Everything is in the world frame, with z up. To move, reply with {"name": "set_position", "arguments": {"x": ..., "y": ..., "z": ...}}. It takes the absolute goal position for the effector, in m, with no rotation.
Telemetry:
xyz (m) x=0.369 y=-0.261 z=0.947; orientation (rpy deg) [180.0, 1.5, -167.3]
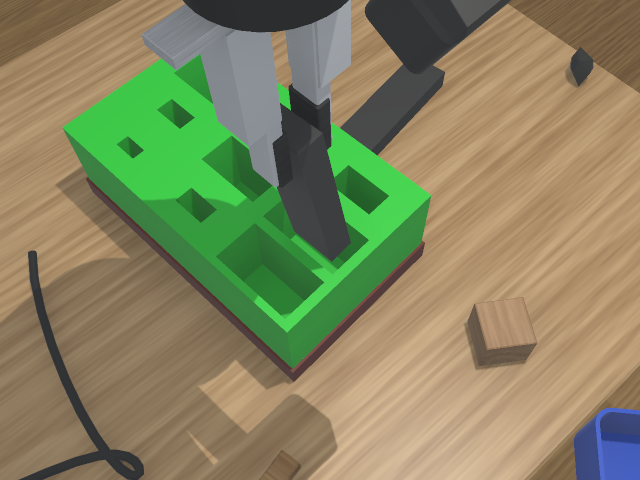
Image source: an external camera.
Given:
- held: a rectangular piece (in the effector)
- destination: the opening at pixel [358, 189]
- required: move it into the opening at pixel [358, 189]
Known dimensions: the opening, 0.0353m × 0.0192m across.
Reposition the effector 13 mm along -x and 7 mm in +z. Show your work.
Now at x=0.369 y=-0.261 z=0.947
Move by x=-0.013 y=0.000 z=0.007
x: 0.369 - 0.013 = 0.356
y: -0.261 + 0.000 = -0.261
z: 0.947 + 0.007 = 0.954
So: {"name": "set_position", "arguments": {"x": 0.356, "y": -0.261, "z": 0.954}}
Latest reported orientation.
[180.0, 1.5, -167.3]
